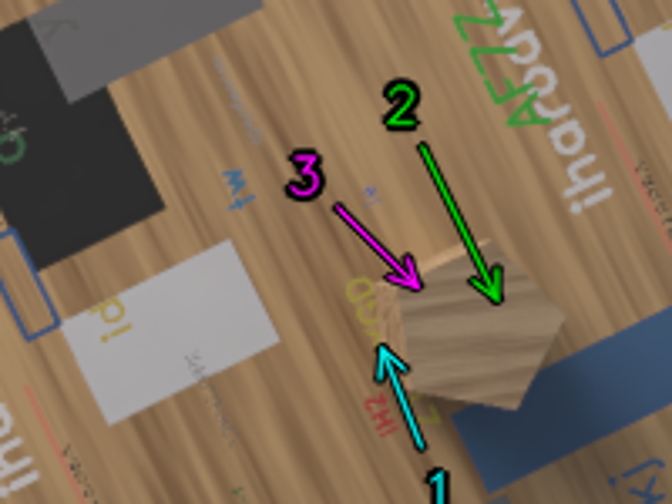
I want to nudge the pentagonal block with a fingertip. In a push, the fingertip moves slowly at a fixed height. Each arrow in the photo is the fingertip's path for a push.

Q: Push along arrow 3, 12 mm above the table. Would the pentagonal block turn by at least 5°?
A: No
